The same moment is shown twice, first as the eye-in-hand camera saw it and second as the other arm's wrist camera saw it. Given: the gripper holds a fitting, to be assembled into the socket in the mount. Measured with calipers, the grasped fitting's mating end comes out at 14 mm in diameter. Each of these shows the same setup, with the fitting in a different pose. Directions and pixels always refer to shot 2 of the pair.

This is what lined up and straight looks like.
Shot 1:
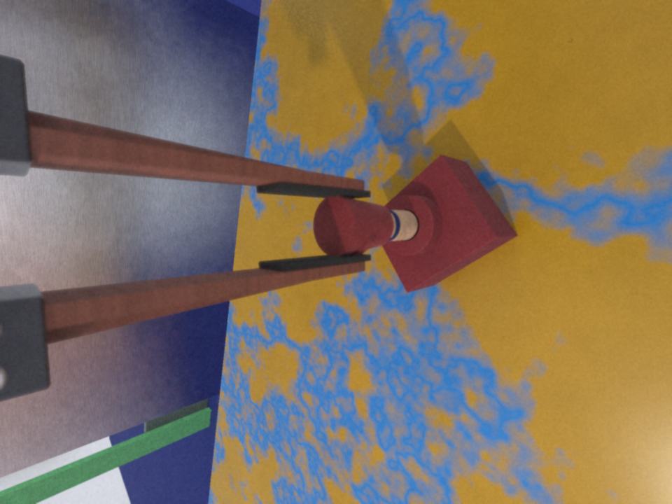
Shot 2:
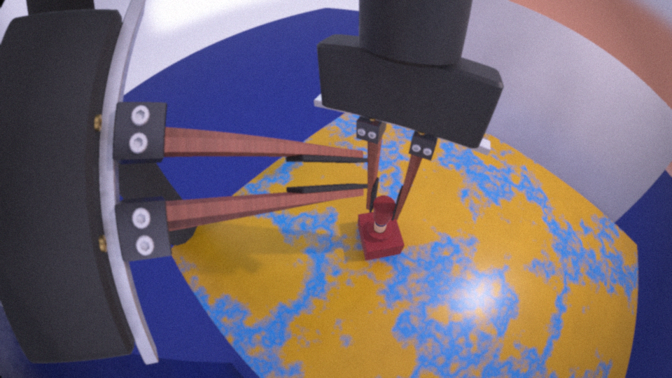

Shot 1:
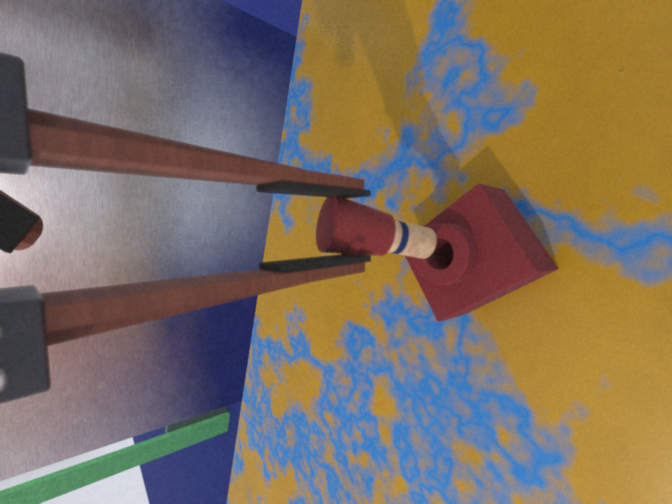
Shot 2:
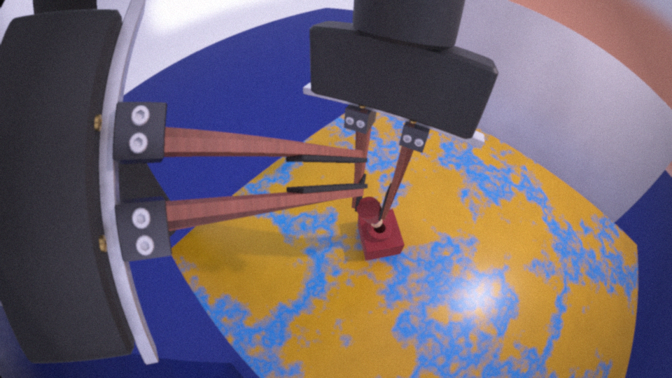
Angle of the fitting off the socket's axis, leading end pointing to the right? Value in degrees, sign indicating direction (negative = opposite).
12
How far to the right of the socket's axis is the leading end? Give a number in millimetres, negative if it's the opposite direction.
-4.9
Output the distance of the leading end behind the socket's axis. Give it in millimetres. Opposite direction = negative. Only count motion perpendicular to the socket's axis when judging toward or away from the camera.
1.0
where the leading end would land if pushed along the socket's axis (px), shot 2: (375, 226)
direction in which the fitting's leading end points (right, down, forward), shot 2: [0.30, 0.39, 0.87]
